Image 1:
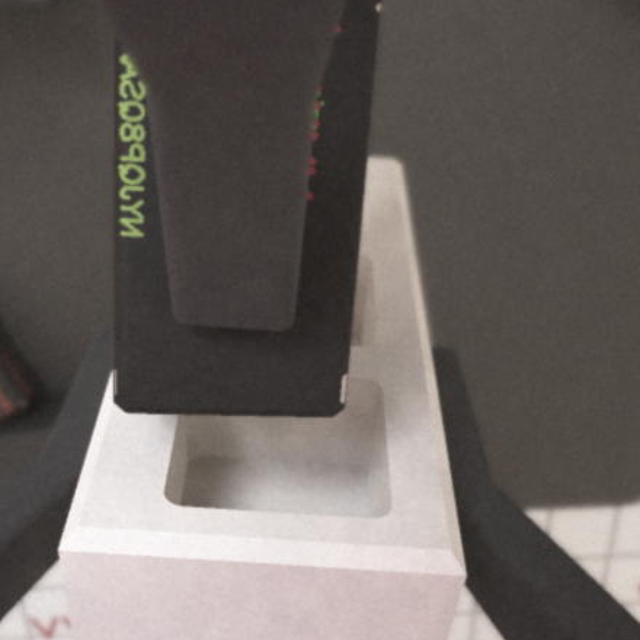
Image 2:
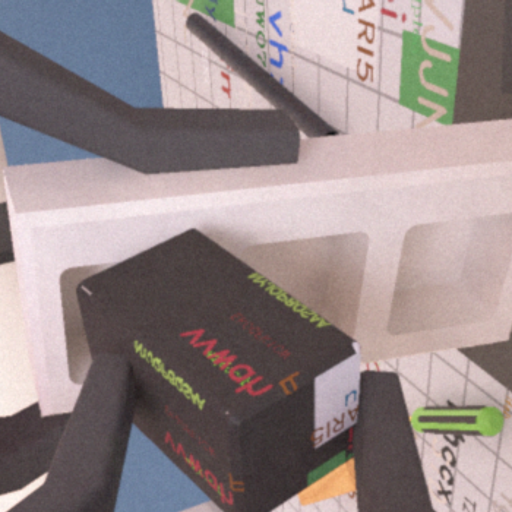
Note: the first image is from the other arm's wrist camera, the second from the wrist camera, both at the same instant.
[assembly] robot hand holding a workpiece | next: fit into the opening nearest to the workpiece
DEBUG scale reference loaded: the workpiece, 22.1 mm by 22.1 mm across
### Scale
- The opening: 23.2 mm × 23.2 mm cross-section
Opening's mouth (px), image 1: (281, 436)
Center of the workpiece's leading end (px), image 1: (225, 383)
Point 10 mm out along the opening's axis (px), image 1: (287, 362)
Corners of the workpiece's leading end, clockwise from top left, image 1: (132, 354), (306, 359), (335, 417), (123, 413)
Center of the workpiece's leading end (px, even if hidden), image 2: (144, 309)
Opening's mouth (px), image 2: (133, 320)
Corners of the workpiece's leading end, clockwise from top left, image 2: (77, 283), (189, 230), (201, 331), (101, 385)
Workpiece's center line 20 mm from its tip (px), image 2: (221, 373)
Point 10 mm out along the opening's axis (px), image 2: (147, 355)
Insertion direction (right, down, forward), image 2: [-0.30, -0.65, 0.70]
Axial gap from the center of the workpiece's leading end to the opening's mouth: 6 mm
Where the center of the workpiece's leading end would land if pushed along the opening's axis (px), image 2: (135, 288)
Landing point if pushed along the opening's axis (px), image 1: (224, 429)
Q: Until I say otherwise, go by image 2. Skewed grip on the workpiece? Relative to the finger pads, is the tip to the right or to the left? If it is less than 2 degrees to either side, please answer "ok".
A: Left
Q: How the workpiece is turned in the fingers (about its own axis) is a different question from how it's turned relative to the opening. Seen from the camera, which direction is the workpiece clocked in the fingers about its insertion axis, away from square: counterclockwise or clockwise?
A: counterclockwise
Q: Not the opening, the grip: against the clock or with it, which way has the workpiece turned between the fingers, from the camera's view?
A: against
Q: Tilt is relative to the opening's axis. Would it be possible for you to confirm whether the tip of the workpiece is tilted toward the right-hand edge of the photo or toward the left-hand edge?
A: It is tilted toward the left-hand edge.
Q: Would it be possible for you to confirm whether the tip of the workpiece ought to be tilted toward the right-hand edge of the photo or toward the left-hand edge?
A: It ought to be tilted toward the right-hand edge.
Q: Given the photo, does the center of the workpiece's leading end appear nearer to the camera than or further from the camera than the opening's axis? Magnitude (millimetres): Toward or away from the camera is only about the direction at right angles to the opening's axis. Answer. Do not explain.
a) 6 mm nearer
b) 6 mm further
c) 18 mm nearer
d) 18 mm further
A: a
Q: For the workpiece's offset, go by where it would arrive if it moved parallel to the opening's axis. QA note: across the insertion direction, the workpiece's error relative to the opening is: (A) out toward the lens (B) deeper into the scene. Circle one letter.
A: A
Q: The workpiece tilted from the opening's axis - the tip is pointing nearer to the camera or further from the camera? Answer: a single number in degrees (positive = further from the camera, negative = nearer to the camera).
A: -6
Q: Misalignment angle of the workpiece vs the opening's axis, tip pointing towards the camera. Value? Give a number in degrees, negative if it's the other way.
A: 6
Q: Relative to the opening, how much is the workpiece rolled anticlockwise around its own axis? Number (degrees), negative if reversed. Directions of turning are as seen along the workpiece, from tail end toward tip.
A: 7
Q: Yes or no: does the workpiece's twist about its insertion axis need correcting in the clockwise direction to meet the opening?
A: Yes
